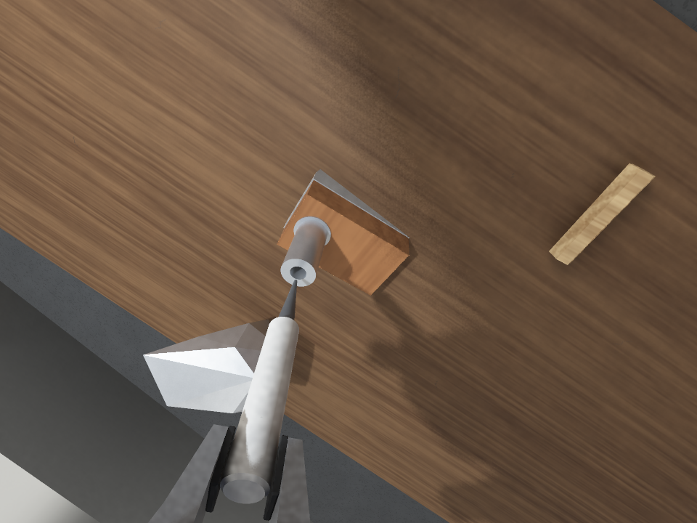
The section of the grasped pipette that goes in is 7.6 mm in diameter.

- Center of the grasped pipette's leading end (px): [295, 280]
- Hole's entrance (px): [298, 273]
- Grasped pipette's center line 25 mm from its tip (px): [288, 311]
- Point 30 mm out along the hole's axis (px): [283, 316]
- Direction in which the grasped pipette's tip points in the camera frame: [-0.01, -0.47, 0.88]
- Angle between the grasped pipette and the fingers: 0 deg
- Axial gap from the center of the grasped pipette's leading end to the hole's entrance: 5.8 mm
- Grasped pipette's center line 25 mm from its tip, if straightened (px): [282, 318]
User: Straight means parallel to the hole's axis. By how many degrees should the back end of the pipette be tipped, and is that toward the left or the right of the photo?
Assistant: 3°, toward the left.
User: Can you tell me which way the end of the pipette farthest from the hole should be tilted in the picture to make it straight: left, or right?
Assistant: Left
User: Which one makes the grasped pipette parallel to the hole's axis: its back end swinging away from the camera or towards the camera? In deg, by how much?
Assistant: 11 deg away
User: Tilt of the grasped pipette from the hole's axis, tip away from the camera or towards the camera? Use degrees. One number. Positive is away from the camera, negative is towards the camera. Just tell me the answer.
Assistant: 11
